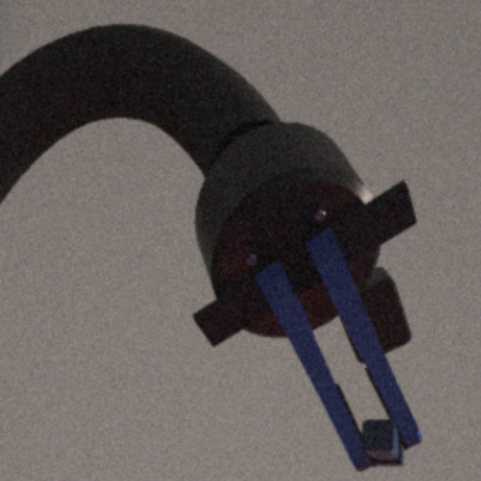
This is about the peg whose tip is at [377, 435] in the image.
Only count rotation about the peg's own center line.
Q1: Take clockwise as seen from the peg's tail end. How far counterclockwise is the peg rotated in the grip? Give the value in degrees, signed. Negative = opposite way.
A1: +27
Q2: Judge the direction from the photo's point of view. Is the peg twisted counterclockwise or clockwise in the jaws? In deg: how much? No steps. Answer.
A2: 27 degrees clockwise
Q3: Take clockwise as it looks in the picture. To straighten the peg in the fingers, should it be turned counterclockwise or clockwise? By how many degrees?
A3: 27 degrees counterclockwise
